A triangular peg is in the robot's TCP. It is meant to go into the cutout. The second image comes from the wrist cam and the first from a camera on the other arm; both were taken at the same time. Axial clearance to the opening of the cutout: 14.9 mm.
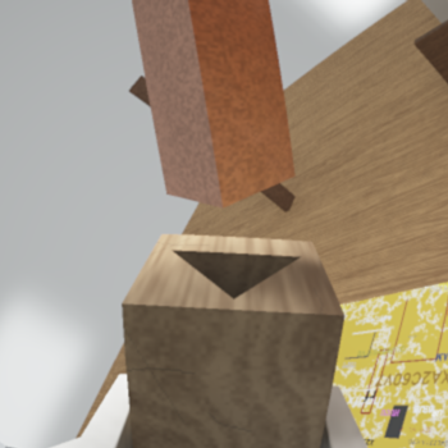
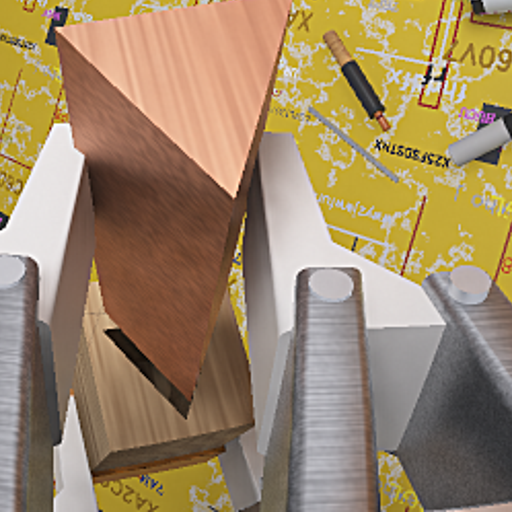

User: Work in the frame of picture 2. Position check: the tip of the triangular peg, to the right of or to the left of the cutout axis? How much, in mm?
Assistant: 2.2 mm left
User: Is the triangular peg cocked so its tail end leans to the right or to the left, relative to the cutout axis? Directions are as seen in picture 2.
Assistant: left
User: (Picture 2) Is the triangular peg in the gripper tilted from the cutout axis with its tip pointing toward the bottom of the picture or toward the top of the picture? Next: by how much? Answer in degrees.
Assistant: 2° up
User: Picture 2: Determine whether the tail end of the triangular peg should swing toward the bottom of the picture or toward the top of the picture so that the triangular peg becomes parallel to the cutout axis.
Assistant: up
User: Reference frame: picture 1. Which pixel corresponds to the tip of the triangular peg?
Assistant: [228, 191]
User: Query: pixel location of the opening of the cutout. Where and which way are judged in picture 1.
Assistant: [235, 266]
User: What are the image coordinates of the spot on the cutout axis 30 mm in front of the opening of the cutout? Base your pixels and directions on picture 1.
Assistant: [242, 112]
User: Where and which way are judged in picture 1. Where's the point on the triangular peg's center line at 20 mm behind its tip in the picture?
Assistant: [211, 87]
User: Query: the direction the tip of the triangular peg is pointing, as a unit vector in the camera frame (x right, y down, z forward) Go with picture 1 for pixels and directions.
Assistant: [0.16, 0.91, 0.39]
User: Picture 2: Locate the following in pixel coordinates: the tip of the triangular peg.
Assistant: [173, 333]
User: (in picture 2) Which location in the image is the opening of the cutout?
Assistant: [169, 353]
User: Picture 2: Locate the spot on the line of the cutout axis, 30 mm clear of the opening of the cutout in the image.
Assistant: [201, 311]
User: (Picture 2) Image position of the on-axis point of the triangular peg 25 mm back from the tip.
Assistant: [176, 295]
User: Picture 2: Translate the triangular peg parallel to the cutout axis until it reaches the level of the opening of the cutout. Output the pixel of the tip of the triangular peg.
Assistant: [159, 352]
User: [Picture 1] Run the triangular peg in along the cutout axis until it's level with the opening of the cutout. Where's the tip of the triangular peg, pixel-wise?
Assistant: [225, 264]
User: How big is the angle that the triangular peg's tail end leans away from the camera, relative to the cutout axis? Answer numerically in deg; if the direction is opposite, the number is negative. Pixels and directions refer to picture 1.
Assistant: 1
